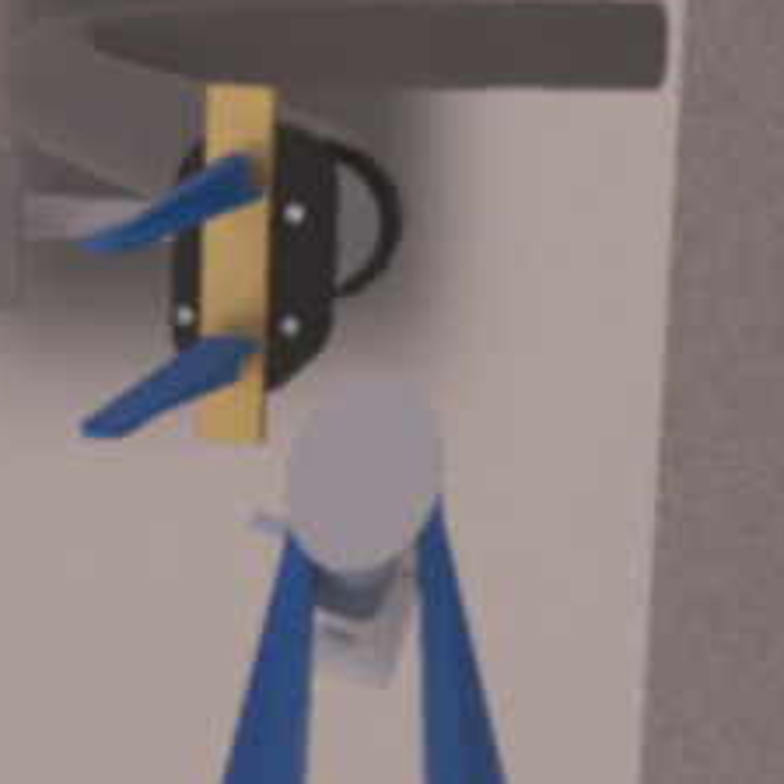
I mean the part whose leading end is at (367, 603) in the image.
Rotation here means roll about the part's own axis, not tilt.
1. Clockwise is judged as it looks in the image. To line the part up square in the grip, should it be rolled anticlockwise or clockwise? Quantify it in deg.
19° anticlockwise

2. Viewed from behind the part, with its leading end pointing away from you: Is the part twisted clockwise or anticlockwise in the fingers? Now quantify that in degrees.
19° clockwise

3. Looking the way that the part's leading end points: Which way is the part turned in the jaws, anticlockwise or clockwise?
clockwise
